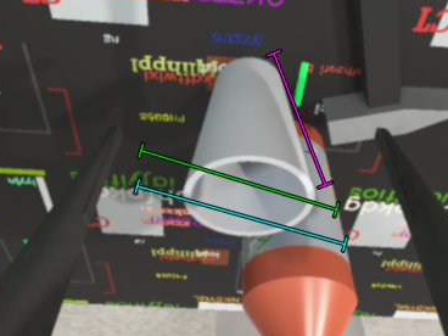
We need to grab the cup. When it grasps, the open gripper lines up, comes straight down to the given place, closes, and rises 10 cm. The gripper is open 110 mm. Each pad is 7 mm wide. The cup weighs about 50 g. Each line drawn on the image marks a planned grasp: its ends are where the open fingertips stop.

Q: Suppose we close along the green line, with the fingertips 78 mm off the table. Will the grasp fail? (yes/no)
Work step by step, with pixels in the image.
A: Open fingertips: [141, 150] and [336, 209]
Way in: clear.
The fingers overlap it by 10 mm from their tips.
Width at the pads: 63 mm
Once gripped, the pads press on it head-on.
Weight: about 50 g
Center of mass: [248, 130], 1 mm horizontally from the middle of where it's gripped
The pads can hold that.
Answer: no
